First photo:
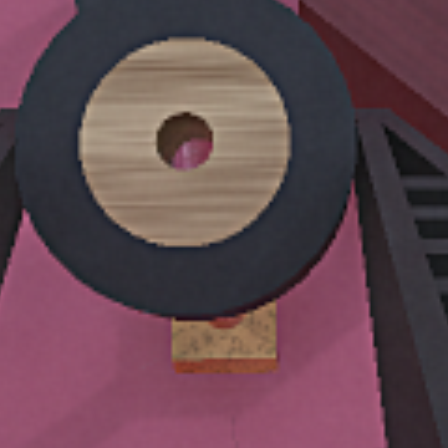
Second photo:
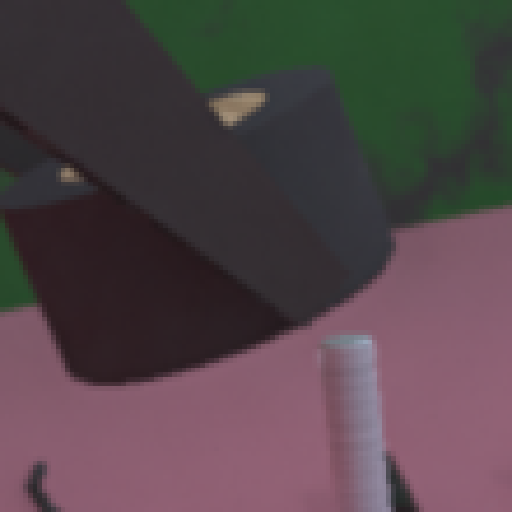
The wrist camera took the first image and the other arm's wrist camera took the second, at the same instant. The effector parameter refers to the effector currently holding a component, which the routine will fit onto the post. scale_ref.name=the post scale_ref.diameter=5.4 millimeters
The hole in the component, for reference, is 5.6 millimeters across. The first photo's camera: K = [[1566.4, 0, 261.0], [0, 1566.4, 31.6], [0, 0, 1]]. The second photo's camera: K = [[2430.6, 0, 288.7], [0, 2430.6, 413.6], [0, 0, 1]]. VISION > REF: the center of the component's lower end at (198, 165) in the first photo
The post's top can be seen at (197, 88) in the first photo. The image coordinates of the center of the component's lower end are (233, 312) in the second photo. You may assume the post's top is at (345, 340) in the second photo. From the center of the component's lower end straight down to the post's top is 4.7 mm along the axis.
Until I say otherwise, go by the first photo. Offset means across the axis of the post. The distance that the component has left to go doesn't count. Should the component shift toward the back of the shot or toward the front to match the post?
Toward the back

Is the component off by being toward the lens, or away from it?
Toward the lens, 11.3 mm.

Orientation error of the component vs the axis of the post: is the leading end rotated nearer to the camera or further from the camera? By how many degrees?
further, 15°

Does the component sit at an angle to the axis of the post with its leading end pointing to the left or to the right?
right

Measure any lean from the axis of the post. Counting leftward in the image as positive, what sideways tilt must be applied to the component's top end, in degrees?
-3°
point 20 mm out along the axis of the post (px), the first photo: (187, 5)
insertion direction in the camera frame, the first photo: [0.02, 0.46, 0.89]
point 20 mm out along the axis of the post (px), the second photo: (323, 134)
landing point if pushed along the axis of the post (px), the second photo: (238, 360)
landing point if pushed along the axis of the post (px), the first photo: (200, 181)
